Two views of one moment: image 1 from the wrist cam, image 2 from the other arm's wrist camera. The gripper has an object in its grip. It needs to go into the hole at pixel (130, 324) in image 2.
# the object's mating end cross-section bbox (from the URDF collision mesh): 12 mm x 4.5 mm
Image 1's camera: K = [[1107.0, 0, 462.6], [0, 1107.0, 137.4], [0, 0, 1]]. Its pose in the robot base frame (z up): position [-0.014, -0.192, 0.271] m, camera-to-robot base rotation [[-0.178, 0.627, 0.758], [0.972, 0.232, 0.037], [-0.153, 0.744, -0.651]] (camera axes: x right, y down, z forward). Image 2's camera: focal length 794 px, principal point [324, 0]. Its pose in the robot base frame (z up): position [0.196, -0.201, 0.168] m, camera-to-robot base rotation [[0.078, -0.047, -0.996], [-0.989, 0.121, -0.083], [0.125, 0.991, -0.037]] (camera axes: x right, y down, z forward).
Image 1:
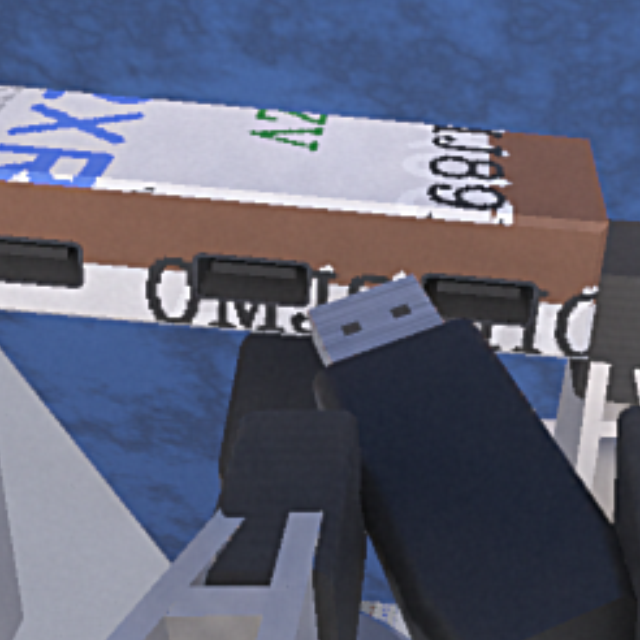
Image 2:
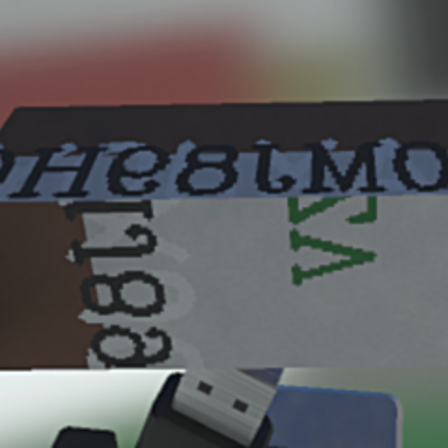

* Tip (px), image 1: [363, 307]
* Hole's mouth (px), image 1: [477, 300]
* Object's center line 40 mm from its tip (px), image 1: [515, 588]
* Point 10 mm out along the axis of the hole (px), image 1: [478, 349]
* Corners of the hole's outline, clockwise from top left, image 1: [425, 276], [534, 285], [529, 323], [421, 314]
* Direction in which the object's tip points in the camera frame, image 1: [-0.36, -0.41, 0.84]
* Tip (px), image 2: [241, 355]
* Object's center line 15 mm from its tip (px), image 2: [208, 429]
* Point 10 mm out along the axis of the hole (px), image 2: [140, 382]
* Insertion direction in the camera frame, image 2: [-0.03, -0.91, -0.41]
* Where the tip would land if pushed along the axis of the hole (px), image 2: [236, 299]
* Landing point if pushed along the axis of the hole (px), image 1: [371, 261]
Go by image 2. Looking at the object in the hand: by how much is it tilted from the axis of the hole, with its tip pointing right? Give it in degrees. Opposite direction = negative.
21
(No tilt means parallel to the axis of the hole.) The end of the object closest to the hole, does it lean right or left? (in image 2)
It leans right.
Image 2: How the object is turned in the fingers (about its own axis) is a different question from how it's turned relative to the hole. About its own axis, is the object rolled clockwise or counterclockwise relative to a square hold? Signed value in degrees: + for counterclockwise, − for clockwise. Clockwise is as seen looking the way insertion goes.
7
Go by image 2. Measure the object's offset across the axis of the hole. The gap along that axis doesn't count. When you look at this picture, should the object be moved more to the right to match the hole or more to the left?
left
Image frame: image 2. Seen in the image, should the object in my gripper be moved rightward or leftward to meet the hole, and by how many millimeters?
Leftward, 13.2 mm
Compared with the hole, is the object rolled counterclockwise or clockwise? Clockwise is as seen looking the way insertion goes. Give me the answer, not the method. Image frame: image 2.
Counterclockwise
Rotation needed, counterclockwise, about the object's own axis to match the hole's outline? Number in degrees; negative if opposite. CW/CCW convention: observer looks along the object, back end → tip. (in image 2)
-14
